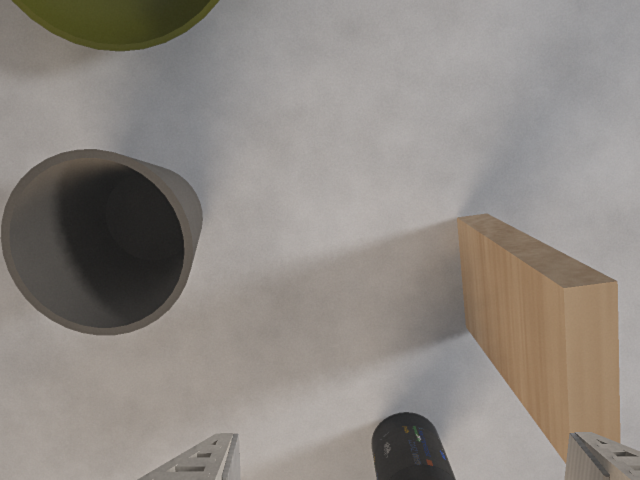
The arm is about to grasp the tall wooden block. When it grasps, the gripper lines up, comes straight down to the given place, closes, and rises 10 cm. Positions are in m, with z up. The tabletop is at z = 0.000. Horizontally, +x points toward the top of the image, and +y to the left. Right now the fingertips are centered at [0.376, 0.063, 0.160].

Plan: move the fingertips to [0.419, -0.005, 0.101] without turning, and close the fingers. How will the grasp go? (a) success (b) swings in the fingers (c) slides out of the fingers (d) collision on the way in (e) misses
a

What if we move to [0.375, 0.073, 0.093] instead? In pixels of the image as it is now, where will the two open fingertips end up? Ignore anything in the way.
[239, 354] and [462, 353]

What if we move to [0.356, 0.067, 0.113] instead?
[249, 425] and [490, 425]

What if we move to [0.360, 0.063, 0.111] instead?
[261, 414] and [500, 414]

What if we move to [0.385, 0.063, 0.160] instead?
[238, 424] and [569, 423]

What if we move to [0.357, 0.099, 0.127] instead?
[149, 447] and [409, 446]

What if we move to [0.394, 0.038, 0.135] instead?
[333, 352] and [618, 352]

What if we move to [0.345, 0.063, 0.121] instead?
[259, 469] and [508, 468]
